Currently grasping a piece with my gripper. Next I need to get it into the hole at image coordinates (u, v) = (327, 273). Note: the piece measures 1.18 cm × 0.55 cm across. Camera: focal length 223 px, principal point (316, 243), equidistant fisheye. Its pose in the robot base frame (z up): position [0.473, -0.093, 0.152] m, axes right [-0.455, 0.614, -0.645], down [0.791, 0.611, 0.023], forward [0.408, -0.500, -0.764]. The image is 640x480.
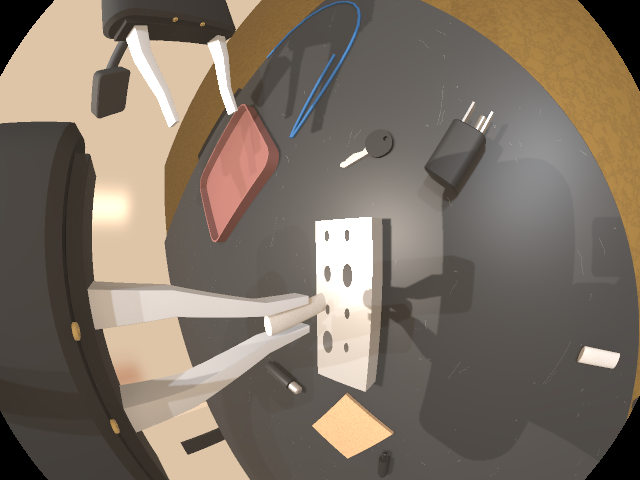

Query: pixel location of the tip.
(322, 301)
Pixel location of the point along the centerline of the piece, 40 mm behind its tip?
(270, 325)
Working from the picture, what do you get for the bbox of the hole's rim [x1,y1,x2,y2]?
[324, 265, 330, 281]
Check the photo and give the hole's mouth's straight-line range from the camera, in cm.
17.1 cm
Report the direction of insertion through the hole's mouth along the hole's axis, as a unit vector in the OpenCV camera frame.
[0.65, -0.02, 0.76]
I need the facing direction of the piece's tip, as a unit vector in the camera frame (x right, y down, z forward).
[0.65, -0.11, 0.76]
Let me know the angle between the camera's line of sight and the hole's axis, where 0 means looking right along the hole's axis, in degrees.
38.3°
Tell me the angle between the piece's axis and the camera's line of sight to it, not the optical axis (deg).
44.0°
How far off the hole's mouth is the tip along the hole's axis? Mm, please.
32 mm
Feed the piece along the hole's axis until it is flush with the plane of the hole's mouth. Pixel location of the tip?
(350, 291)
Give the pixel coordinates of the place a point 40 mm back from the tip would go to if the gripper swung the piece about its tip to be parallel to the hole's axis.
(270, 319)
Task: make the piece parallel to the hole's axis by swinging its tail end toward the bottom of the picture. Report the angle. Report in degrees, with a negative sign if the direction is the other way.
-4.4
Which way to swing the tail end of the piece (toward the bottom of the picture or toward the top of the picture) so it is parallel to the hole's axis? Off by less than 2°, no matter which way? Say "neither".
up
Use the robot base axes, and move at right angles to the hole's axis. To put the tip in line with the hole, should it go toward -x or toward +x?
+x
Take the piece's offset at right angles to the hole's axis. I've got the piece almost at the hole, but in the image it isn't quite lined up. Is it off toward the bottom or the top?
bottom
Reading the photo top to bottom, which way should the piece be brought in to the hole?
Toward the top
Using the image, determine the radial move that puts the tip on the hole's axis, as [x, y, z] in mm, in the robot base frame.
[3.7, -23.6, 0.0]
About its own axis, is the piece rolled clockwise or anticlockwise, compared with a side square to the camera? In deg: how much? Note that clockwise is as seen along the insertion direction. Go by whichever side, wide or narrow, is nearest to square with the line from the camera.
clockwise, 29.0°
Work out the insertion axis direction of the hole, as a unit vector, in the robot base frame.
[0.00, 0.00, -1.00]
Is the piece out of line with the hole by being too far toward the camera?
Yes
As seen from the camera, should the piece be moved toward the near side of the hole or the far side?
far
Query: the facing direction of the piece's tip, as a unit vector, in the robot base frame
[-0.07, -0.05, -1.00]
